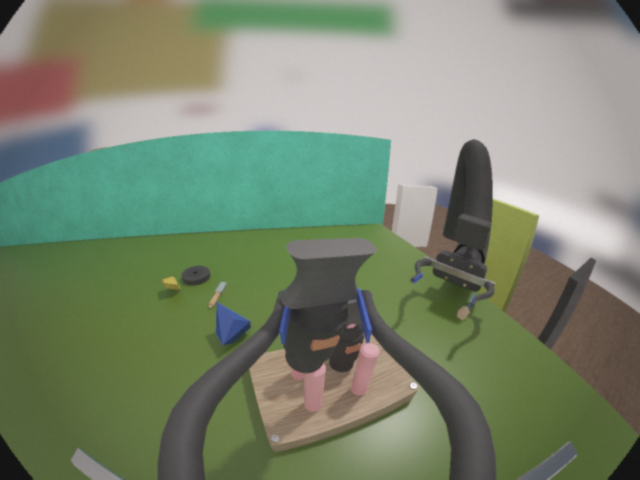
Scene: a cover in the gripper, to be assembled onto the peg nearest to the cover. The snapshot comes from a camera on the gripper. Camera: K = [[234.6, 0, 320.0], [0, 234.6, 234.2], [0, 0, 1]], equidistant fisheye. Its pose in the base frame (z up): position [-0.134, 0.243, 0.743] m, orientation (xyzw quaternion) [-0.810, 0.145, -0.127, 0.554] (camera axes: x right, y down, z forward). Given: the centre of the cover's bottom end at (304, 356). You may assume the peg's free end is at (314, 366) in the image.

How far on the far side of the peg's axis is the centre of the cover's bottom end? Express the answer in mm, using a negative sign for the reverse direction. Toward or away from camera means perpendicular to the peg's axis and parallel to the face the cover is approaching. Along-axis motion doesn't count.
-2.9
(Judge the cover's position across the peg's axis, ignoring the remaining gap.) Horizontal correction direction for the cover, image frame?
right
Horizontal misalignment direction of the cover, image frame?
left
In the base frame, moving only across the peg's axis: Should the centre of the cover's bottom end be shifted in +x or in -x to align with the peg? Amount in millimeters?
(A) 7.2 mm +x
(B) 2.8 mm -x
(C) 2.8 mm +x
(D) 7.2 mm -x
A
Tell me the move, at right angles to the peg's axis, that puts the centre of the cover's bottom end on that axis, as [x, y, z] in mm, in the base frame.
[7.2, 0.3, 0.0]
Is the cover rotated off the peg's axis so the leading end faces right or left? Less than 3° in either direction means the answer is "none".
left
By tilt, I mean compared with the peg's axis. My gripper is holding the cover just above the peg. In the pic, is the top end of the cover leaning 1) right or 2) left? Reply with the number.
1
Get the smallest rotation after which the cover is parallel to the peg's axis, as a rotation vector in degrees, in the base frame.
[-11, -4, 0]
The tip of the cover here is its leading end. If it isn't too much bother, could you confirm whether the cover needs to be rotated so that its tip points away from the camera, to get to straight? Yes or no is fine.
No
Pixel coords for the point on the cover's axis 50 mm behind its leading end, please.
(319, 304)
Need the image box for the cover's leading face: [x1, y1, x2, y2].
[285, 340, 324, 373]
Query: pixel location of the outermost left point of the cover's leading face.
(285, 354)
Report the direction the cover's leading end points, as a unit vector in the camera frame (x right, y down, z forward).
[-0.18, 0.86, 0.48]
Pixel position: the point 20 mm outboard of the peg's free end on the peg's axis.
(315, 347)
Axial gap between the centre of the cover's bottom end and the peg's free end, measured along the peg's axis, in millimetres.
13.7 mm
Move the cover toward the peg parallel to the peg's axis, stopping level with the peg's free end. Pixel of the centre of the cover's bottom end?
(304, 369)
